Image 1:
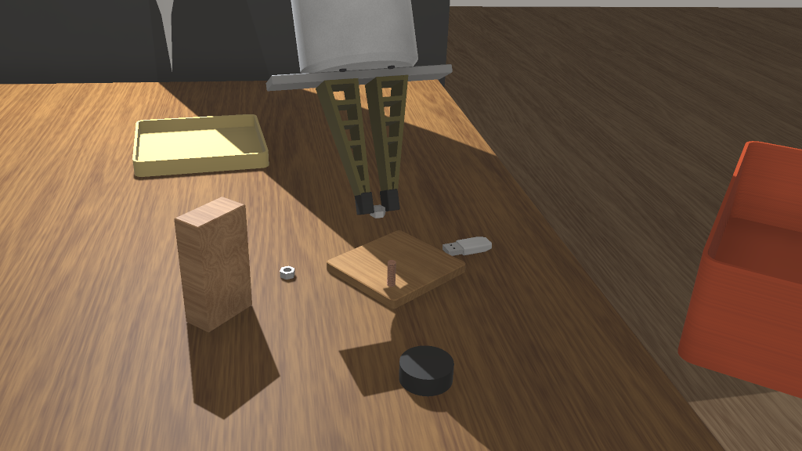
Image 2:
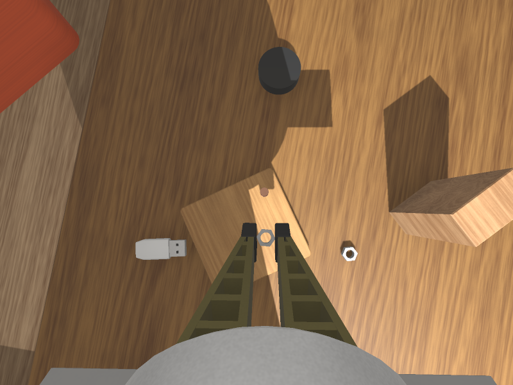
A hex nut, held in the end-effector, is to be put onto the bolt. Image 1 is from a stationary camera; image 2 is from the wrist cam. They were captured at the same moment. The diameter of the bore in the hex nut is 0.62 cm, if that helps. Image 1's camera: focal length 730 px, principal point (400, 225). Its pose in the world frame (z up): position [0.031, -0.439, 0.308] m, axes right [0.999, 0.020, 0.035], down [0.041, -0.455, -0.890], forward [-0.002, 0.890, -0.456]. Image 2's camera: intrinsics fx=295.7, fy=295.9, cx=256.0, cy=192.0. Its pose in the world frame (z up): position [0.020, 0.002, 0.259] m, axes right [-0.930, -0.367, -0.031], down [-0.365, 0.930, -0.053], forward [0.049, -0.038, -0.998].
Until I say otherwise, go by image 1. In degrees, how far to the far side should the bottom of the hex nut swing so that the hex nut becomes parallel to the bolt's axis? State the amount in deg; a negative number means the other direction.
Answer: -3
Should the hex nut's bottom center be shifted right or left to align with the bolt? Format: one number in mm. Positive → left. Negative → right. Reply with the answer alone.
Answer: -10.6
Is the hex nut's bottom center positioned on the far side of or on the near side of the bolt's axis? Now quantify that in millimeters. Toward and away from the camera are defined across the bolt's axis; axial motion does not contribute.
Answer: 26.6 mm to the far side
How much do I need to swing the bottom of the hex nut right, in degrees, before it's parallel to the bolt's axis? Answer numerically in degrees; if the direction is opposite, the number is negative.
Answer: 0
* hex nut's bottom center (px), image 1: (377, 214)
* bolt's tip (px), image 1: (391, 261)
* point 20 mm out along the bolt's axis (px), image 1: (392, 235)
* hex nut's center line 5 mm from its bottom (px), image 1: (377, 208)
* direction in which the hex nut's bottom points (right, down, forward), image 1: [-0.04, 0.86, 0.51]
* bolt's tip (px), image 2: (264, 191)
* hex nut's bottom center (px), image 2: (265, 237)
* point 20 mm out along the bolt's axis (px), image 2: (264, 189)
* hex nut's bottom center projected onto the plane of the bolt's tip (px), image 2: (265, 234)
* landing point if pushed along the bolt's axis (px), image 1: (377, 242)
